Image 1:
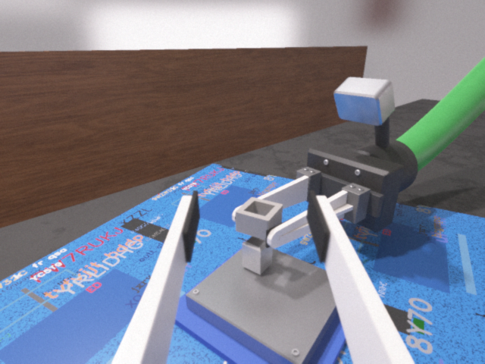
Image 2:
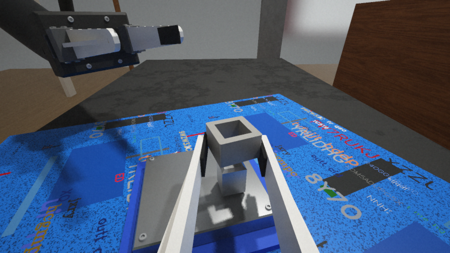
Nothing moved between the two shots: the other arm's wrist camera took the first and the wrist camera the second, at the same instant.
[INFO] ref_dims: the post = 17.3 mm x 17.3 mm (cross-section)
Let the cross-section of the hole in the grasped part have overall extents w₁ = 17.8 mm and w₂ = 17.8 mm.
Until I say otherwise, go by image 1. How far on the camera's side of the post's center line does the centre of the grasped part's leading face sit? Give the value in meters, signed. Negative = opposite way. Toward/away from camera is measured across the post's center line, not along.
-0.002
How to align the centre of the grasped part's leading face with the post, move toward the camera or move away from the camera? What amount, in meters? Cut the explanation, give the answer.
Toward, 0.002 m
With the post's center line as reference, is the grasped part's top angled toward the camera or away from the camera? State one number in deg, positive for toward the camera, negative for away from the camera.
0
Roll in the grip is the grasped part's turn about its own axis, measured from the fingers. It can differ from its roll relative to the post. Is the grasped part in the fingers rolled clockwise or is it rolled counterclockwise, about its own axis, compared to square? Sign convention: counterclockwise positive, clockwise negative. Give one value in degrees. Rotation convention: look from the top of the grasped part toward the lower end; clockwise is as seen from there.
22
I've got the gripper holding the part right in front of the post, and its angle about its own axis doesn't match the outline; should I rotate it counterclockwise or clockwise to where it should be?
Rotate it 8° clockwise.
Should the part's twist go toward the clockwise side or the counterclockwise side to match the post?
clockwise
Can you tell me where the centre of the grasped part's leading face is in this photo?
(259, 227)
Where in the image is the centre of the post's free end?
(257, 240)
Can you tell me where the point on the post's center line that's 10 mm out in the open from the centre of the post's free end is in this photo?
(257, 229)
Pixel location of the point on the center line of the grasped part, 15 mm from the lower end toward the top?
(259, 210)
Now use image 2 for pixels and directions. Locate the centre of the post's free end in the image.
(231, 161)
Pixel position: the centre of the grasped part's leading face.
(232, 150)
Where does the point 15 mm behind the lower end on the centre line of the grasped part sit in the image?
(232, 131)
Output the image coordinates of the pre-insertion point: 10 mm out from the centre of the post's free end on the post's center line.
(231, 149)
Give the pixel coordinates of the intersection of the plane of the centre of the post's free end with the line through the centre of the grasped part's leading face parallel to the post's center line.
(231, 163)
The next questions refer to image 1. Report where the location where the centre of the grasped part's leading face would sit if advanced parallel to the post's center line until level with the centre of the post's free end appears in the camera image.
(259, 239)
